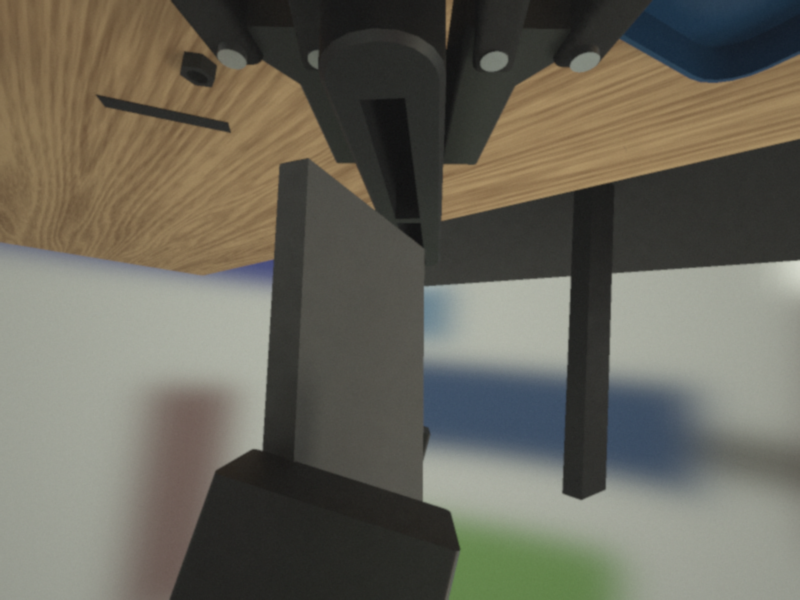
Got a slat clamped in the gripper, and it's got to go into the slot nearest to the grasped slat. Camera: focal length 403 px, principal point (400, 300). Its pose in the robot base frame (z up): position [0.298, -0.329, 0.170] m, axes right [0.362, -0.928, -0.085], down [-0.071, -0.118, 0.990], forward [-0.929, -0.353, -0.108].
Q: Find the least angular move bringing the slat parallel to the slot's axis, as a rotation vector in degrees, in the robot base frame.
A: [0, 0, 0]
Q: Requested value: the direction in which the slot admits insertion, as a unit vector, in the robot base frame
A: [-0.05, 0.05, -1.00]
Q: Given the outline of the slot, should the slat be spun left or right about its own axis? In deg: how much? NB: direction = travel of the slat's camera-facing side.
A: right, 16.7°
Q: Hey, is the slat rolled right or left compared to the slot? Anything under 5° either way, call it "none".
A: left
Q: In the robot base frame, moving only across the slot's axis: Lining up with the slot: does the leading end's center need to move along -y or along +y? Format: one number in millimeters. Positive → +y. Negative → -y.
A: -5.6
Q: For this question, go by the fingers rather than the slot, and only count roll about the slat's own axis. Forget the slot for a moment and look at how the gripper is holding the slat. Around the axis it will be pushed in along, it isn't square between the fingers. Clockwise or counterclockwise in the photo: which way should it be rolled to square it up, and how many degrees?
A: clockwise, 20.5 degrees
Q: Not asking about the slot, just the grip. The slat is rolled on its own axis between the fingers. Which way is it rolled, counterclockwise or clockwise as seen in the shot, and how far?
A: Counterclockwise, 20.5°
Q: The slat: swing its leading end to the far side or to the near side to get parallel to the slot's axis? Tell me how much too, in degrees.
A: 0.0°
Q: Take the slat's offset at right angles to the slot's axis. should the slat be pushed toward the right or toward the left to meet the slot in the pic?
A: toward the right
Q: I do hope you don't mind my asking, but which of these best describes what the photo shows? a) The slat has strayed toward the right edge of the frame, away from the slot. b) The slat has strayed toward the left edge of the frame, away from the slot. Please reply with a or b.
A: b
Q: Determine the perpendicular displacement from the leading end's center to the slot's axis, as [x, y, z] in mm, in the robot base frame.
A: [-1.5, -5.6, -0.2]
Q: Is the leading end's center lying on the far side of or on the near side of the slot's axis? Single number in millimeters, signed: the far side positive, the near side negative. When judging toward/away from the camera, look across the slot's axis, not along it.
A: -3.3
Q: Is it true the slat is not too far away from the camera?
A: Yes
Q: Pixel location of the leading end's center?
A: (372, 217)
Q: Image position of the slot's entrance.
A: (398, 176)
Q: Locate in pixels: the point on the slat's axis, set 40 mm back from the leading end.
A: (366, 450)
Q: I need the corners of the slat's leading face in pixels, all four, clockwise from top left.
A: (279, 162), (308, 156), (424, 248), (406, 249)
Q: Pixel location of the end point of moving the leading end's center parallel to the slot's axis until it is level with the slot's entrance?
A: (373, 168)
